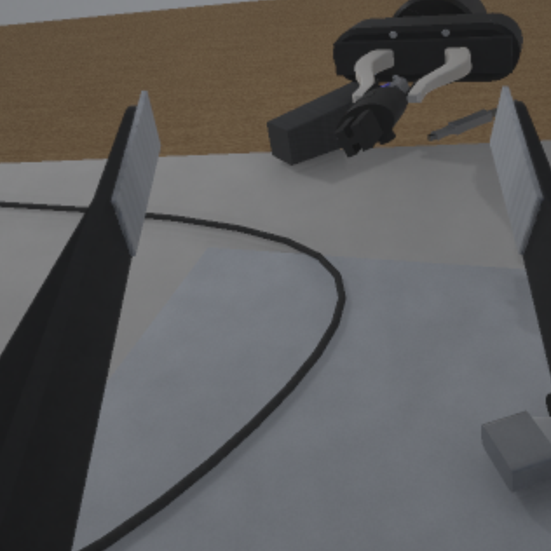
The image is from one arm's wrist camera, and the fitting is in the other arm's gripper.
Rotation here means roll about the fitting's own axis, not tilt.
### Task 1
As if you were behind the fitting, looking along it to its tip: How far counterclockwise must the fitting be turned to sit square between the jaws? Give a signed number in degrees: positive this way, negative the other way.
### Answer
+24
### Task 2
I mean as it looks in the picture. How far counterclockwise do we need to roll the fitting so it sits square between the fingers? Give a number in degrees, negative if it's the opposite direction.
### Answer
-24
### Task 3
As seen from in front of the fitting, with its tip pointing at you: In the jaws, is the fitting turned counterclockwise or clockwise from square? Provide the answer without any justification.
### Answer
Counterclockwise
